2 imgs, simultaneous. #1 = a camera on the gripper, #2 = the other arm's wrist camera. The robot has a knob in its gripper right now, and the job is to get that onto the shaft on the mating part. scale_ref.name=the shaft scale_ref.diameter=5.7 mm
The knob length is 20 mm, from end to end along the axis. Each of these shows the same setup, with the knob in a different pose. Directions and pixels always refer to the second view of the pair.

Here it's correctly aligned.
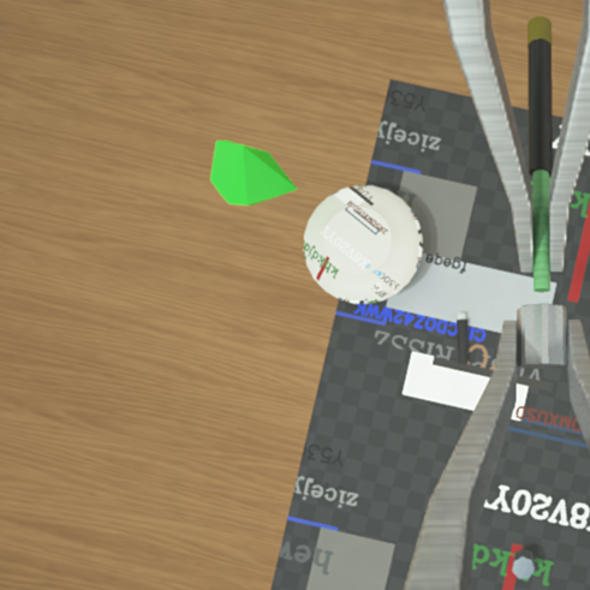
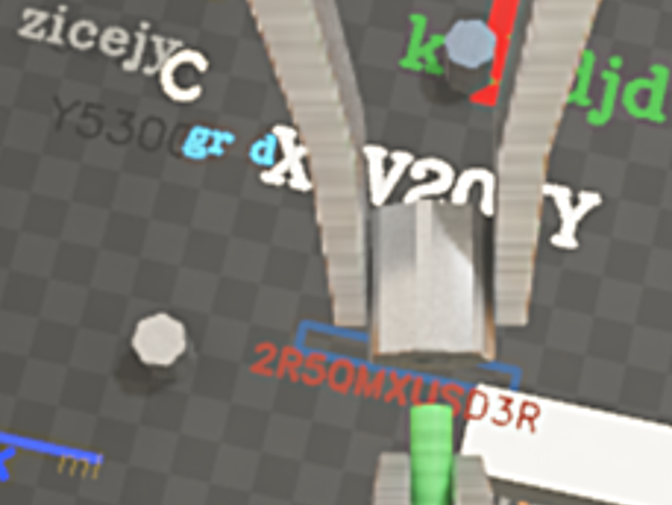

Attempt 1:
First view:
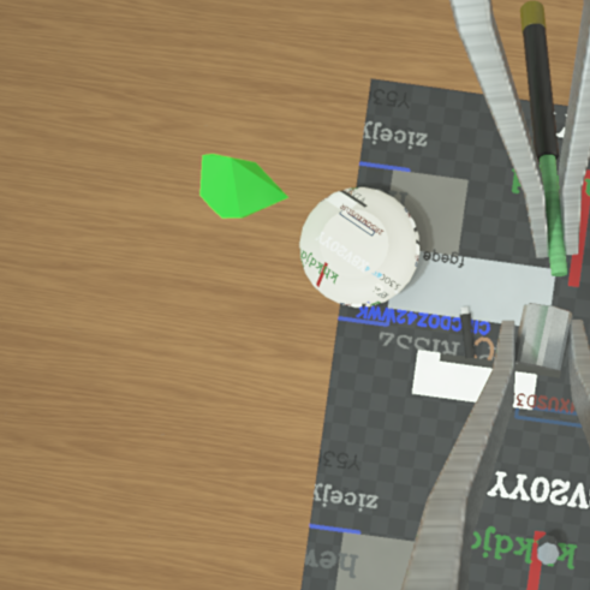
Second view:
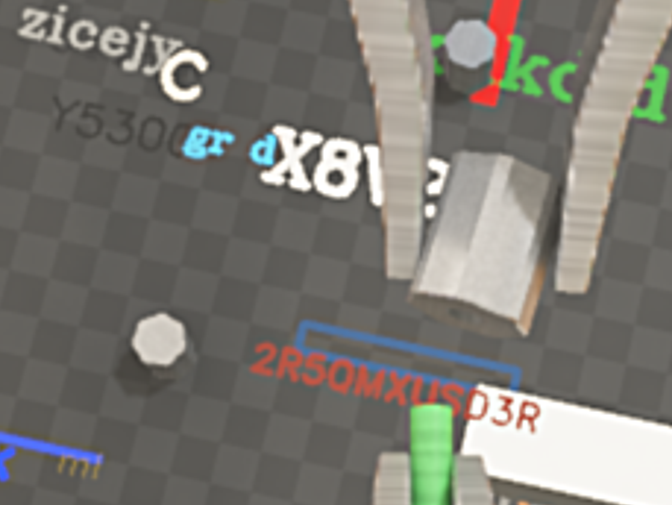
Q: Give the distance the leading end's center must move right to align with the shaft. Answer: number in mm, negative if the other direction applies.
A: -5
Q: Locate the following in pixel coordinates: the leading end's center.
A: (465, 316)
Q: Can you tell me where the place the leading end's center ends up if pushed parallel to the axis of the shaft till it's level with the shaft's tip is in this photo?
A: (466, 406)
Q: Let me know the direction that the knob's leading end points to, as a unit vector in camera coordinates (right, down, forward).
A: [-0.29, 0.96, -0.05]
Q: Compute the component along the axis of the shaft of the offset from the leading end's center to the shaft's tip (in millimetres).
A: 12 mm

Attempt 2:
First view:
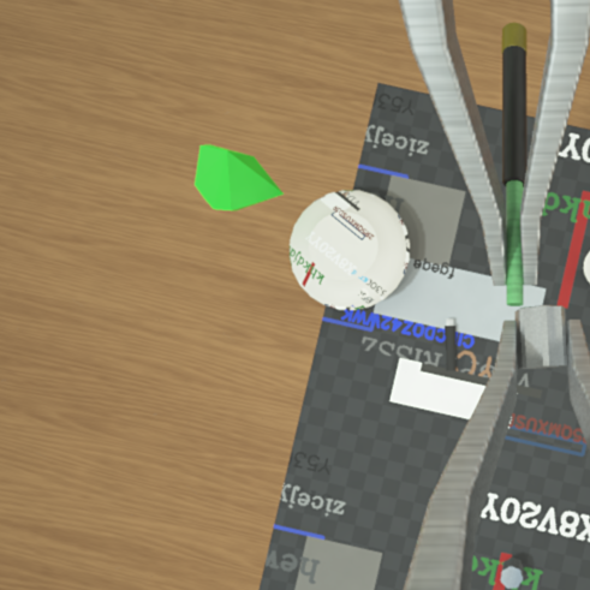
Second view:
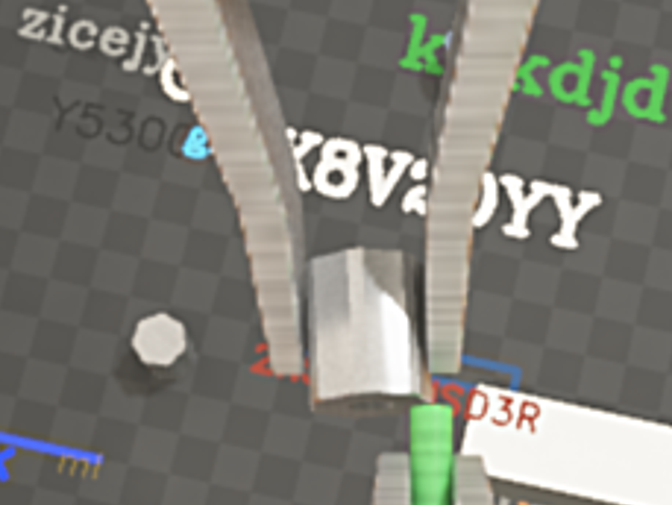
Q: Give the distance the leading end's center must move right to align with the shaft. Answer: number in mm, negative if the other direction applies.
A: 8
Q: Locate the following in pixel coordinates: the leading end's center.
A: (370, 405)
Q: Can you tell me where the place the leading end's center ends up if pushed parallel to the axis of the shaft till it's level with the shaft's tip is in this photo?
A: (370, 411)
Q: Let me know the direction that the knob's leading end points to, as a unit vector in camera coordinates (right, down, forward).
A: [0.06, 1.00, -0.08]
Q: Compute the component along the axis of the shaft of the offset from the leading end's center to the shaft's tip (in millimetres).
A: 1 mm

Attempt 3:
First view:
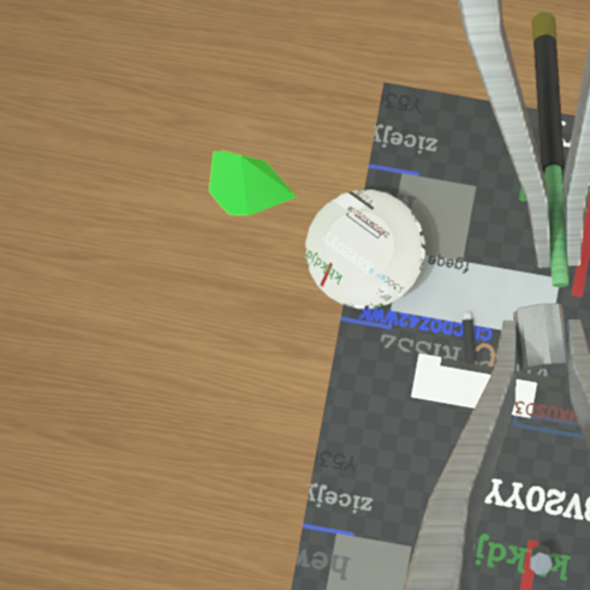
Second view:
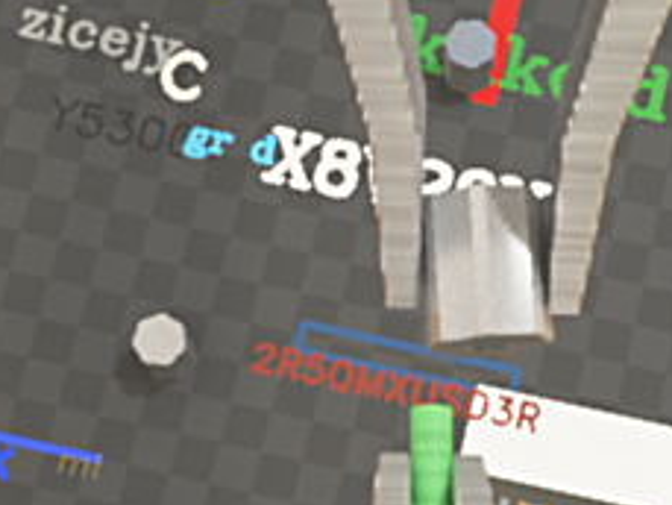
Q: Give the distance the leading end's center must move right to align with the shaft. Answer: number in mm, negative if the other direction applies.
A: -8
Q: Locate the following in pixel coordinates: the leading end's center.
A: (490, 346)
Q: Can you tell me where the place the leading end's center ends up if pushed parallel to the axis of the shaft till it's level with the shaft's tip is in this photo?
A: (490, 407)
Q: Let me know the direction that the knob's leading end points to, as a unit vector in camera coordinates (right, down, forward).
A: [0.07, 1.00, -0.02]
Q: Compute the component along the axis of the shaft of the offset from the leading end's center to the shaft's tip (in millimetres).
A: 8 mm

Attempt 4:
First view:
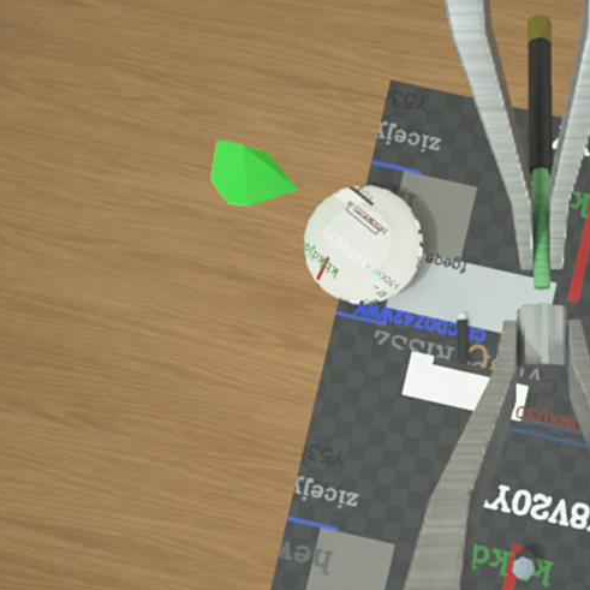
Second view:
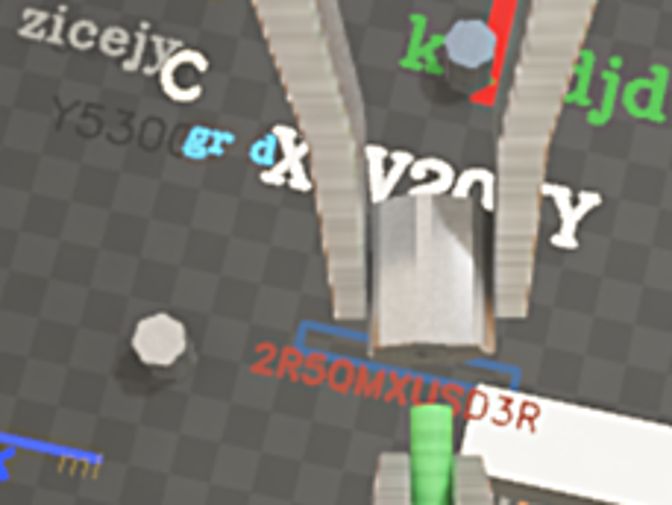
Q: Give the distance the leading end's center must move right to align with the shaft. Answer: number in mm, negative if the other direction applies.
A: 0
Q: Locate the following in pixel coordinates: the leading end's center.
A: (430, 354)
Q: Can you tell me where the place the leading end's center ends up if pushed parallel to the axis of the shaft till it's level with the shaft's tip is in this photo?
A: (430, 408)
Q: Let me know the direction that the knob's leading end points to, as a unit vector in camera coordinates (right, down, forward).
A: [0.01, 1.00, -0.02]
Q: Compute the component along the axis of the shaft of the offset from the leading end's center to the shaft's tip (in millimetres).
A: 8 mm
